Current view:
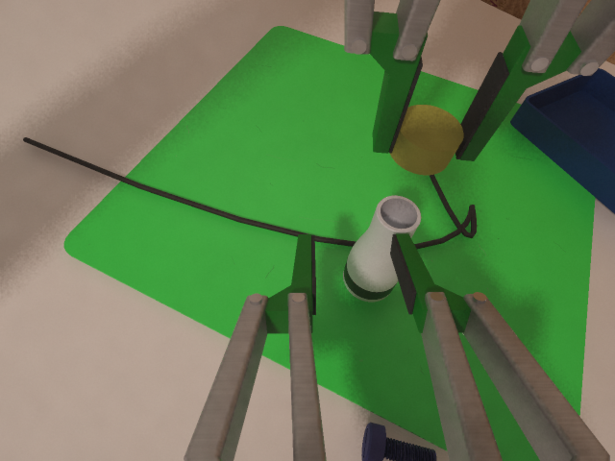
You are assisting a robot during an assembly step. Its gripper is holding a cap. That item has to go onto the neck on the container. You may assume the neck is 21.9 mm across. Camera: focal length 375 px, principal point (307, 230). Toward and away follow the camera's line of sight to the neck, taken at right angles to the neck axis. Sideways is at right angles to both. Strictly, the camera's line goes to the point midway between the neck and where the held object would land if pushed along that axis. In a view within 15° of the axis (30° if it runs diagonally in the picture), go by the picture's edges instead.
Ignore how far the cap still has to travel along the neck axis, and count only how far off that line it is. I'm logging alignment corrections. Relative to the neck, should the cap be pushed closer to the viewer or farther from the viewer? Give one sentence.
It should be pushed closer to the viewer.

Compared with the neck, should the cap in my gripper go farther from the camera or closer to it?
It should go closer to the camera.

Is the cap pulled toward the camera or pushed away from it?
pushed

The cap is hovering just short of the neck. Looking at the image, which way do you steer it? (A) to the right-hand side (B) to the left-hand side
A

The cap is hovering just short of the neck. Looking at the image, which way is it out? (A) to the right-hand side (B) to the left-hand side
B

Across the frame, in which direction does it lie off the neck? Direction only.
left
